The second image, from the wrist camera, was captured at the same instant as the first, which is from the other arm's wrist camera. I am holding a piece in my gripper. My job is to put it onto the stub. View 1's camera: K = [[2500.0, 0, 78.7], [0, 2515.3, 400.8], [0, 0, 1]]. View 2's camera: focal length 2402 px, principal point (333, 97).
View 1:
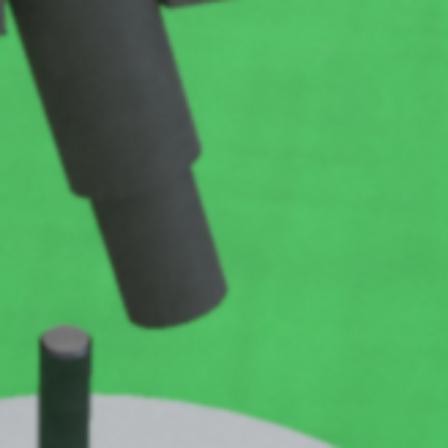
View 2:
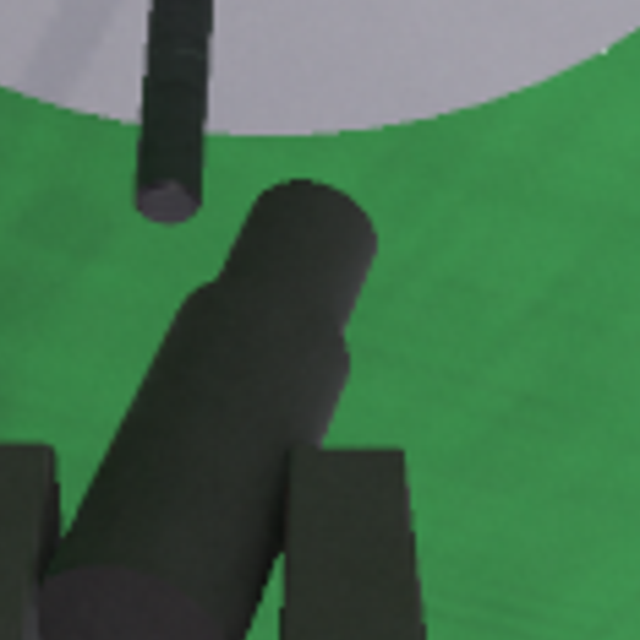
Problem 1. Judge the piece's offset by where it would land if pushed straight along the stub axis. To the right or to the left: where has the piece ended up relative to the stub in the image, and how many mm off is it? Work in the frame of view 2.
To the right, 11 mm
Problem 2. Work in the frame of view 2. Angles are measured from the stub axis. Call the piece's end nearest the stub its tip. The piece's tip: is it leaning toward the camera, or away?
away
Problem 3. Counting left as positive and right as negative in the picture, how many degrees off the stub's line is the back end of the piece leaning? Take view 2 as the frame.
15°
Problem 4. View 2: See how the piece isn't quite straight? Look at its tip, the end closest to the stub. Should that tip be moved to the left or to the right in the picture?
Left
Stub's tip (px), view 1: (65, 338)
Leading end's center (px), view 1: (178, 304)
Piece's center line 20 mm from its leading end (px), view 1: (118, 112)
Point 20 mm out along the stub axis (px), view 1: (69, 156)
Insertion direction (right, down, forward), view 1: [-0.02, 0.79, 0.61]
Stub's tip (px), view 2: (166, 206)
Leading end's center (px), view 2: (313, 232)
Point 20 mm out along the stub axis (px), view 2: (150, 430)
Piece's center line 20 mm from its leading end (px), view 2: (238, 399)
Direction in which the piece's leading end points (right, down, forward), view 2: [0.25, -0.53, 0.81]
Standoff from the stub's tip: 2 mm
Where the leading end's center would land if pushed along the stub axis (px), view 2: (313, 213)
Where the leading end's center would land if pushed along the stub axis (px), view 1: (177, 320)
